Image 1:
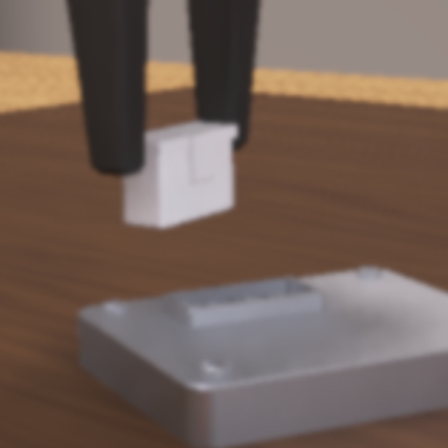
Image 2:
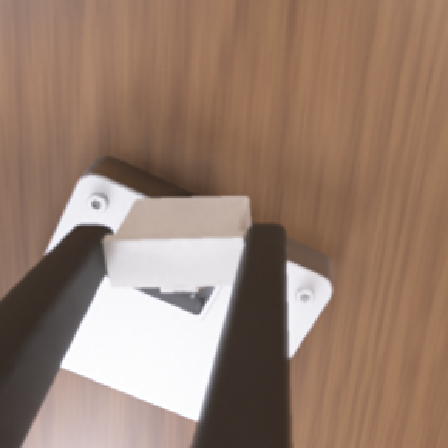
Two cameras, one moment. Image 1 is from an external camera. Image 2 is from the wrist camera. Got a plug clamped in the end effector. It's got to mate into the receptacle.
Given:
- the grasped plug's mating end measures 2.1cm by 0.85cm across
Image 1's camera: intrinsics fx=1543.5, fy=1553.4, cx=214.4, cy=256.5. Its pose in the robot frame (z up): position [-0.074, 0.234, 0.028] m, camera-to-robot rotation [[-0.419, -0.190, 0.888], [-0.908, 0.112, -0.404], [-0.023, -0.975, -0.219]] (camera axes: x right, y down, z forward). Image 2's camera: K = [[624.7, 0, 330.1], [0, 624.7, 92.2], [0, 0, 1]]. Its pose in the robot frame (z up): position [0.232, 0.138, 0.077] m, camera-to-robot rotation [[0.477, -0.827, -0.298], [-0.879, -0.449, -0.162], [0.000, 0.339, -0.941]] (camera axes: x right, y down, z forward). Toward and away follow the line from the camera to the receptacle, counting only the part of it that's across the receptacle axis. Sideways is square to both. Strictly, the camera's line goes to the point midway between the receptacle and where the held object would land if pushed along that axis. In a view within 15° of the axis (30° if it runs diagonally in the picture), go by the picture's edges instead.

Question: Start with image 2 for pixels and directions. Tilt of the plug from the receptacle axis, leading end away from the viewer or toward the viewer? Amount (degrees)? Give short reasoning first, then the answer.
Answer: If it were straight, the plug would be seen about 33° from end-on
It's seen about 33° from end-on
Its back end leans 33 - 33 = 0°
Answer: 0 degrees
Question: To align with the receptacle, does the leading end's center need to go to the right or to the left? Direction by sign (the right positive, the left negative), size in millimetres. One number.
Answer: -1.3
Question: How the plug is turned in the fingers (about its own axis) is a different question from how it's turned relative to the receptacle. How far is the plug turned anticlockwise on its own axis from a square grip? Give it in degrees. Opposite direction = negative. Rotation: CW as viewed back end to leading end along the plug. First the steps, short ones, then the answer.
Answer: Across its leading end, its midline runs from [137, 218] to [250, 215]
Square in the fingers, that would run from [136, 216] to [250, 216]
So it's rolled about 2° anticlockwise
Answer: 2
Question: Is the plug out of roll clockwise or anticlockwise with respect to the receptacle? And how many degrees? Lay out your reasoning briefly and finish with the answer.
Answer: Across its leading end, its midline runs from [137, 218] to [250, 215]
Matched to the receptacle, that would run from [140, 192] to [245, 240]
So it's rolled about 30° anticlockwise
Answer: 30 degrees anticlockwise
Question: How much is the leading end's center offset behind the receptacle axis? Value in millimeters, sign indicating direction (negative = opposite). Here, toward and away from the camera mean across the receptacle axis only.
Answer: -22.9
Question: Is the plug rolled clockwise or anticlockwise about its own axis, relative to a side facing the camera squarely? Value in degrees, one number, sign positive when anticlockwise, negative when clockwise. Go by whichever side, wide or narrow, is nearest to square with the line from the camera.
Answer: 24
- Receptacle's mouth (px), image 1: [243, 292]
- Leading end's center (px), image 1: [179, 215]
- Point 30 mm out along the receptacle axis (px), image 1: [239, 105]
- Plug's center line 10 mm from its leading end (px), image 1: [178, 157]
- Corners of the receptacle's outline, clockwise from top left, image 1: [170, 294], [289, 278], [315, 289], [193, 306]
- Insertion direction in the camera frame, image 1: [0.02, 0.98, 0.22]
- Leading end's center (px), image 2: [193, 216]
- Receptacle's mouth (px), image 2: [160, 281]
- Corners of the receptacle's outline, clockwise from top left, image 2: [120, 243], [217, 285], [199, 317], [104, 276]
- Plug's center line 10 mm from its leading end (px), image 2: [181, 248]
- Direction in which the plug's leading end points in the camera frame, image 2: [0.00, -0.34, 0.94]
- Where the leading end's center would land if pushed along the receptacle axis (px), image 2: [202, 193]
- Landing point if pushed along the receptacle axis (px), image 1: [181, 264]
